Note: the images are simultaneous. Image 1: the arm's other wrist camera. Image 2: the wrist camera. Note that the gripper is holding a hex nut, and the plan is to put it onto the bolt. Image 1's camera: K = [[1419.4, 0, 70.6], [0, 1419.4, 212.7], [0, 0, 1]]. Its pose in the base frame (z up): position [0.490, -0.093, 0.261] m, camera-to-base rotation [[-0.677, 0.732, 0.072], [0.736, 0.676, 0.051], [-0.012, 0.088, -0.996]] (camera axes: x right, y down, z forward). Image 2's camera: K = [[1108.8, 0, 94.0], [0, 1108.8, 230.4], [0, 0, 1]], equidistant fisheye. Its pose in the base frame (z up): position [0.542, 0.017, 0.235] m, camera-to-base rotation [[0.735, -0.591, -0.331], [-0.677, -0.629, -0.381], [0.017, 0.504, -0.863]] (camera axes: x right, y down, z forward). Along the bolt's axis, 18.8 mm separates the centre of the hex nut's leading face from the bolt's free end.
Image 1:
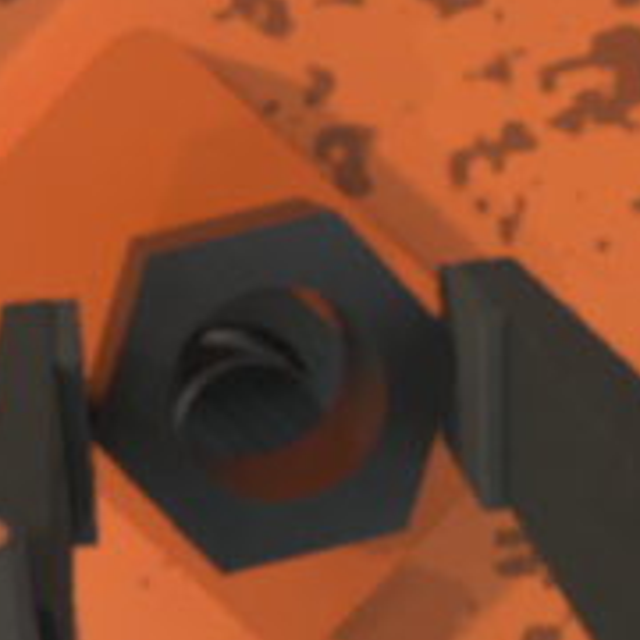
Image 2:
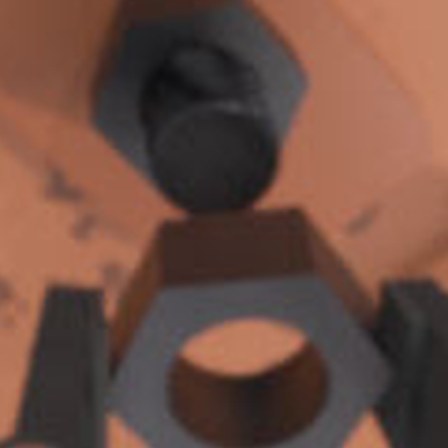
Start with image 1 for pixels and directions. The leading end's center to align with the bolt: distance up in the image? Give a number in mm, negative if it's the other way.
-12.9
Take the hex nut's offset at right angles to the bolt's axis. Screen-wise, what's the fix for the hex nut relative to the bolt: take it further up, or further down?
Take it further down on the screen.
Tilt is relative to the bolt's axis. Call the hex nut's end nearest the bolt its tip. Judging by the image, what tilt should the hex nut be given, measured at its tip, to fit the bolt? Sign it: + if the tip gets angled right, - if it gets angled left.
4°
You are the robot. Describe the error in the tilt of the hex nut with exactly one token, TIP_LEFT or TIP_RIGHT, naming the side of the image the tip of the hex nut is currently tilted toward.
TIP_LEFT
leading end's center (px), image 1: [247, 361]
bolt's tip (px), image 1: [253, 436]
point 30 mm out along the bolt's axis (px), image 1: [288, 509]
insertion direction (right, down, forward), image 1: [0.01, -0.09, 1.00]
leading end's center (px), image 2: [240, 312]
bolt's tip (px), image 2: [216, 165]
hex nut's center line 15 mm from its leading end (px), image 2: [247, 379]
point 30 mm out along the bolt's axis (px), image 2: [244, 276]
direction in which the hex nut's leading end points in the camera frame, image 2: [0.05, -0.50, 0.86]
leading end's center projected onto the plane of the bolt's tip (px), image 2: [224, 242]
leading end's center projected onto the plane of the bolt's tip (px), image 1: [230, 331]
